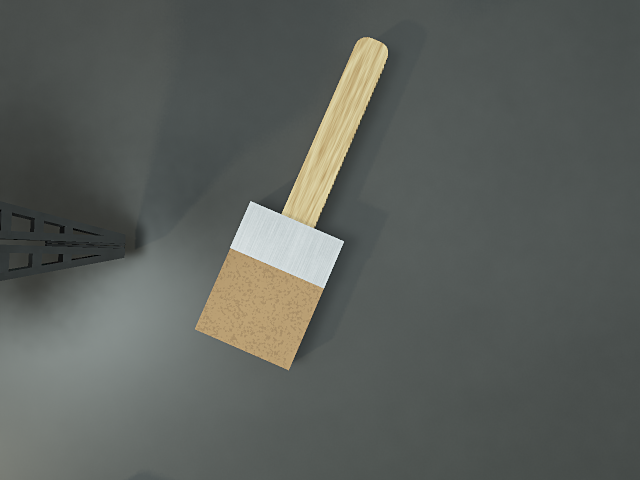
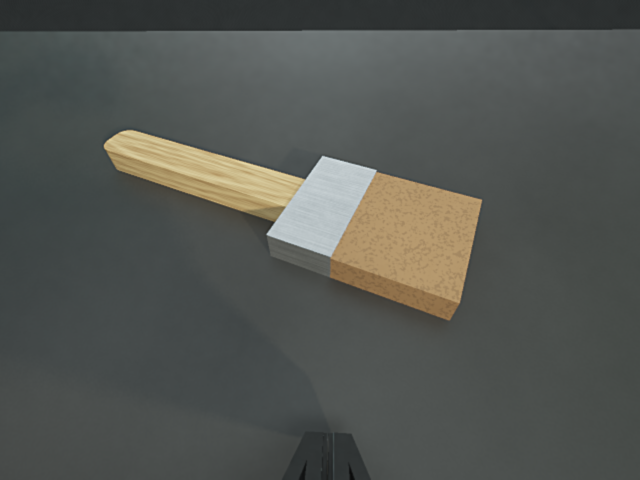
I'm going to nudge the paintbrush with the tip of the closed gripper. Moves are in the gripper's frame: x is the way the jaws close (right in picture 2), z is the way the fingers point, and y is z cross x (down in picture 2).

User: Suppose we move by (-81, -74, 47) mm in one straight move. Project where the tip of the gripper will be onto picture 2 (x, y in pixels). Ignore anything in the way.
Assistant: (115, 163)

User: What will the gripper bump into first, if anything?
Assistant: Nothing
